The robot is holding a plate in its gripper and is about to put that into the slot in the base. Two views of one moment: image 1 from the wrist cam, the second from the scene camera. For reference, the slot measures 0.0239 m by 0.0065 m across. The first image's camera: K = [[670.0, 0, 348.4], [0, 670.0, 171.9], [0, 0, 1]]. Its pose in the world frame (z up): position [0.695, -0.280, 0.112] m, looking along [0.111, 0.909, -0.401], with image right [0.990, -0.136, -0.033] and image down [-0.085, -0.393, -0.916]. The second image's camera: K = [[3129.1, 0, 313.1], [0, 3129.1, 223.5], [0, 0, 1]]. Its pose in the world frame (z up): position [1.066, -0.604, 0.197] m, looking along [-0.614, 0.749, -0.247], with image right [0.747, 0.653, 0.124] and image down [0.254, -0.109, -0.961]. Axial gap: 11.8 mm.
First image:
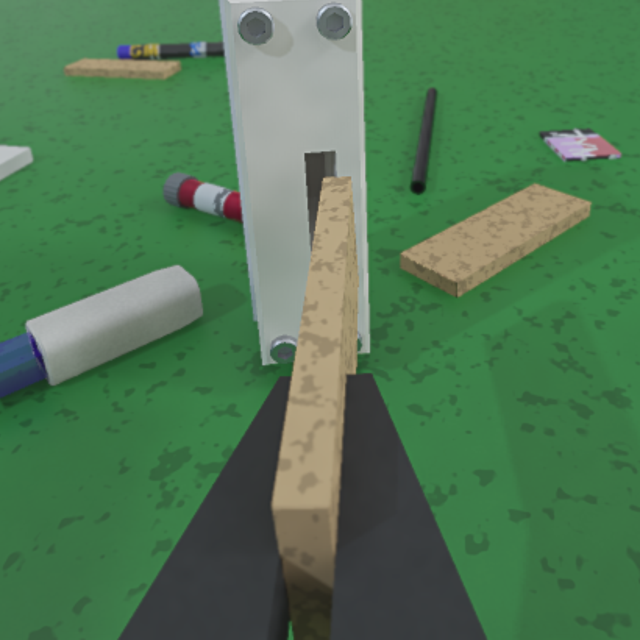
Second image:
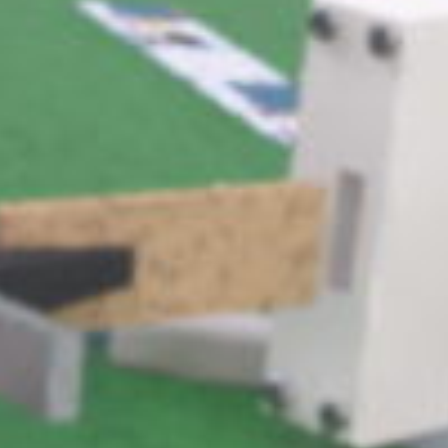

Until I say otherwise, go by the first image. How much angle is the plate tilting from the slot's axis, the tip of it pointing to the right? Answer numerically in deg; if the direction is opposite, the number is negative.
9
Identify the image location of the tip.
(341, 229)
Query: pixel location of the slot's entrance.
(322, 204)
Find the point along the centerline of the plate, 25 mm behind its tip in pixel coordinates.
(335, 304)
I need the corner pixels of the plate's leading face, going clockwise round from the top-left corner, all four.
(323, 177), (351, 175), (358, 278), (332, 279)
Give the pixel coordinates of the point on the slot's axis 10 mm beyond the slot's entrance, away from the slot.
(328, 226)
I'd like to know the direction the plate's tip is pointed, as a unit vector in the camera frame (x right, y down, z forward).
[0.03, -0.41, 0.91]
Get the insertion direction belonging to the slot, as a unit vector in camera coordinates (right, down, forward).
[-0.14, -0.39, 0.91]
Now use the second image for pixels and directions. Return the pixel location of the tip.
(314, 242)
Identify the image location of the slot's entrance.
(344, 232)
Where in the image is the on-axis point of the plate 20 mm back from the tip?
(230, 250)
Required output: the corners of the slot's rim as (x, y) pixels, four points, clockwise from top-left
(339, 167), (365, 175), (349, 296), (324, 287)
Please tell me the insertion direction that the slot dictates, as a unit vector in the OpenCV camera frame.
[0.65, -0.11, 0.75]
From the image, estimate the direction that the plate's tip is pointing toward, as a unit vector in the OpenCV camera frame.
[0.77, -0.07, 0.64]
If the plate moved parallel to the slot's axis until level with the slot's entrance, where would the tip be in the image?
(354, 235)
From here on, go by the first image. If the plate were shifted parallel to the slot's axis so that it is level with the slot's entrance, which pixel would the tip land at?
(334, 203)
